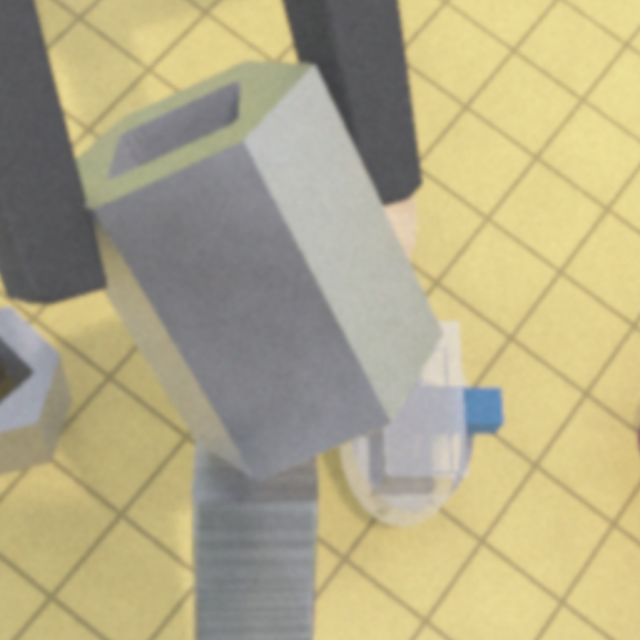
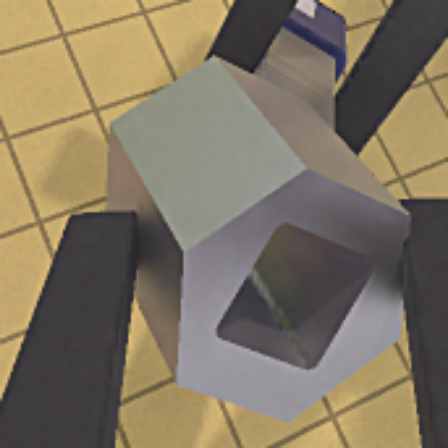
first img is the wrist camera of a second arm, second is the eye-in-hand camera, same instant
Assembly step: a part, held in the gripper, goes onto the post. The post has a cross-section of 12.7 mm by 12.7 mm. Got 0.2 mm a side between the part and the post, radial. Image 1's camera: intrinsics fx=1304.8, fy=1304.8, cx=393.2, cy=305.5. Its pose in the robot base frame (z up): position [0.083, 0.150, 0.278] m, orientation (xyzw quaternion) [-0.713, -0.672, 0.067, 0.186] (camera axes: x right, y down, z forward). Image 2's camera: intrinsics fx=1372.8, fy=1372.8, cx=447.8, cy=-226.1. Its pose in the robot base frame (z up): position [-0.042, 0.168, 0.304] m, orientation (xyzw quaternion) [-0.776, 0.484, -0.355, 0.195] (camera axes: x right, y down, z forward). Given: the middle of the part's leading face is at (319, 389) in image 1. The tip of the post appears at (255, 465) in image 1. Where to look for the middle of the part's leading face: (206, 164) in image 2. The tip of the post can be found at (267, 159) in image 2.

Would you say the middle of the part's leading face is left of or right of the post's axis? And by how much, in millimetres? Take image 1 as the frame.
right, 6 mm
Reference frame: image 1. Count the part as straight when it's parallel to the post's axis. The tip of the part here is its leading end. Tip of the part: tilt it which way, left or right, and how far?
27° to the left
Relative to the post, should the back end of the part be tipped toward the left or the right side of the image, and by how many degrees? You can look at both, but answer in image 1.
Toward the right side, 27 degrees
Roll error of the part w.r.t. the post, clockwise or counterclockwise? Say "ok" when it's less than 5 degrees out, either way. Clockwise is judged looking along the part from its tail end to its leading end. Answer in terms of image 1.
ok
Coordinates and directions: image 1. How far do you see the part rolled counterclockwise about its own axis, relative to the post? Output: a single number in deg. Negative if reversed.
0
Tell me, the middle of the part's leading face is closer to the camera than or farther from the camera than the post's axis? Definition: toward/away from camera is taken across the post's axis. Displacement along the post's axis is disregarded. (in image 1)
farther
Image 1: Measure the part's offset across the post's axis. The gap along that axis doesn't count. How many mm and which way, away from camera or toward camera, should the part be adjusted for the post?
3 mm toward the camera.
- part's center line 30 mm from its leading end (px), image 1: (182, 139)
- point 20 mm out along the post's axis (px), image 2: (257, 197)
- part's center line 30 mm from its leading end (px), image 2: (293, 291)
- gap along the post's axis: 7 mm
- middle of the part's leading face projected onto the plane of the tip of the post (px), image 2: (212, 151)
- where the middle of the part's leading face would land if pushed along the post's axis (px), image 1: (317, 451)
